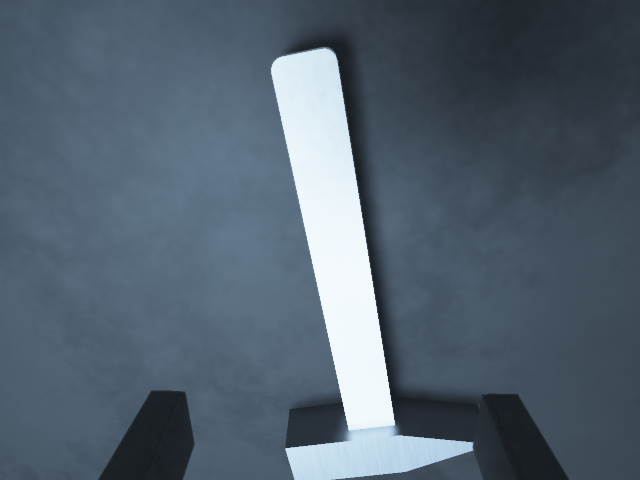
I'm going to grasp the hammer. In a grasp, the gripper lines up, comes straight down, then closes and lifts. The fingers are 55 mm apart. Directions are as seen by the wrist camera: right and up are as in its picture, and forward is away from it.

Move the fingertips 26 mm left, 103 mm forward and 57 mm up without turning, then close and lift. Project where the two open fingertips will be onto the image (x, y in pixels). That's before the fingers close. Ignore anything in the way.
[197, 185] and [328, 185]

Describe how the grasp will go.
A finger hits the hammer on the way in.

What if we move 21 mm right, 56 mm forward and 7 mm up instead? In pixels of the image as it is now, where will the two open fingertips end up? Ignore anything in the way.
[305, 327] and [480, 328]

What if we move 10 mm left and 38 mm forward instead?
[194, 364] and [393, 365]

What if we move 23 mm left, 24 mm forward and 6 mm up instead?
[124, 357] and [347, 358]
